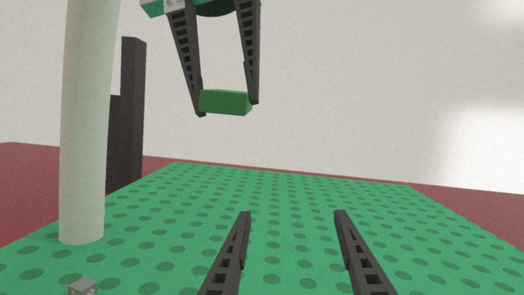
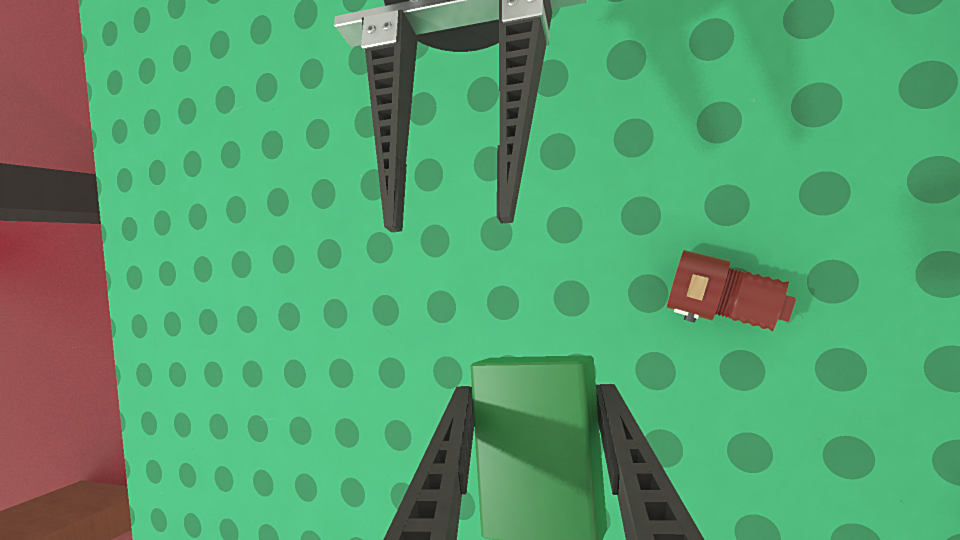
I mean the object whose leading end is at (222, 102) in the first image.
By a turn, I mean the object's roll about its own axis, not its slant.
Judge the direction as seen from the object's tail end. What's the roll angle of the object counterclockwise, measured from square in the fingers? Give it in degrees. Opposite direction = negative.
+18.2
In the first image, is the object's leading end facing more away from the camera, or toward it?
Toward
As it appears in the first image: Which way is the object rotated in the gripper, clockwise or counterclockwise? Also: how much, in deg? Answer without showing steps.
Clockwise, 18.2 degrees
